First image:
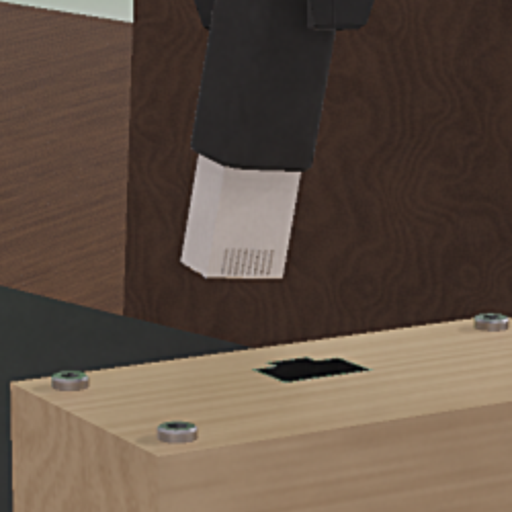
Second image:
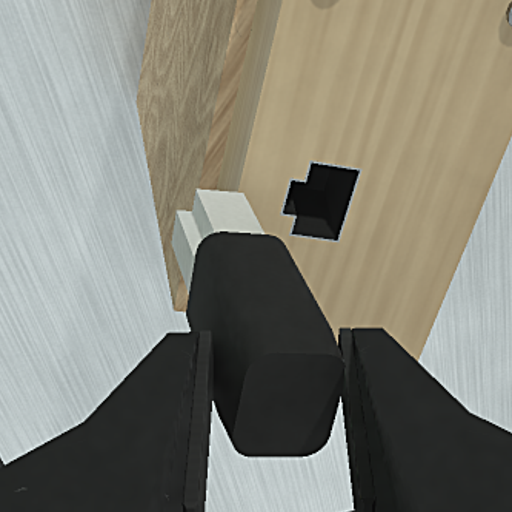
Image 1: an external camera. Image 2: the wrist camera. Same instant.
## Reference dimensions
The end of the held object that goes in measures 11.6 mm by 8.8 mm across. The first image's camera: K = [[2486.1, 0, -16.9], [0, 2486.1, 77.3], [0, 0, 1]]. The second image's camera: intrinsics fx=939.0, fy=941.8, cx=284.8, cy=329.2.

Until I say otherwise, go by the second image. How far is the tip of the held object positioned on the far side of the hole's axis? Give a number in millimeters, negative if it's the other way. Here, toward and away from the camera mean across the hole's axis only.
-5.2
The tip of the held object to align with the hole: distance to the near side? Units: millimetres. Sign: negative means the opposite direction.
-5.2
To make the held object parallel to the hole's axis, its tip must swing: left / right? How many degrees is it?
right, 9.1°
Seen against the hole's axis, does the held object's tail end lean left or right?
right
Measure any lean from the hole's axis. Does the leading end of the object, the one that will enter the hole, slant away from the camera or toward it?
away
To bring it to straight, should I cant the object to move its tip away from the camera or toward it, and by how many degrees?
Tip toward the camera, 4.3°
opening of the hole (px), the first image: [312, 370]
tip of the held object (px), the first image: [231, 271]
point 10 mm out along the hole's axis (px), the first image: [311, 291]
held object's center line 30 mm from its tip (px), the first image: [269, 47]
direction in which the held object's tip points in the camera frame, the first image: [-0.15, 0.97, 0.18]
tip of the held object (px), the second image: [212, 228]
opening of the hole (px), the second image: [324, 202]
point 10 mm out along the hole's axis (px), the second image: [334, 239]
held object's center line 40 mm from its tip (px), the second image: [285, 399]
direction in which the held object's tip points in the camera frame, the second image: [-0.25, -0.53, 0.81]
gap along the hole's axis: 9.6 mm
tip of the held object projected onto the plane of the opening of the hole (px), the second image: [209, 193]
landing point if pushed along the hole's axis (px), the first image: [232, 343]
